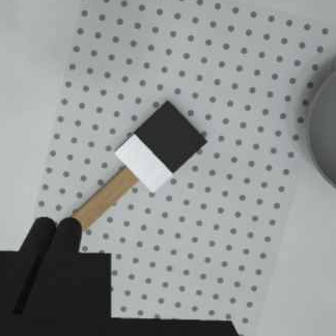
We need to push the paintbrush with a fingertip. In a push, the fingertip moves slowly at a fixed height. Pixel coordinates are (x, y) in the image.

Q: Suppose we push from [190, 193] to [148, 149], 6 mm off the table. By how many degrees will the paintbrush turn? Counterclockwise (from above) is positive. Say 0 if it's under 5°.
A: 19
